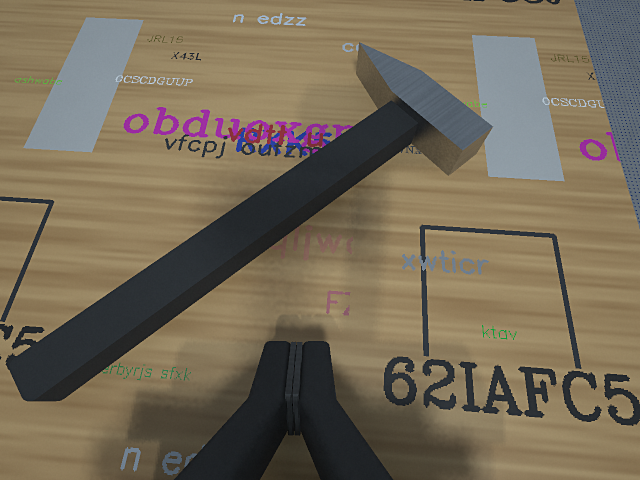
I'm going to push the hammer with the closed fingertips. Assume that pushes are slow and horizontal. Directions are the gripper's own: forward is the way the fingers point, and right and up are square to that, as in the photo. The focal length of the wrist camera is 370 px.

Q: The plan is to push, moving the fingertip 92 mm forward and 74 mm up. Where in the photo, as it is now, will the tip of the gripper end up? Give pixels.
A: [305, 115]

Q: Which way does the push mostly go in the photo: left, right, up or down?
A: up

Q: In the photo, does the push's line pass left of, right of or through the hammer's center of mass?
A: Left of it

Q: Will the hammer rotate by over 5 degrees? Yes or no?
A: Yes

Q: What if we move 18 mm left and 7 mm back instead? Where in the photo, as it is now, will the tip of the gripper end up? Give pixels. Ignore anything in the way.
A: [247, 376]
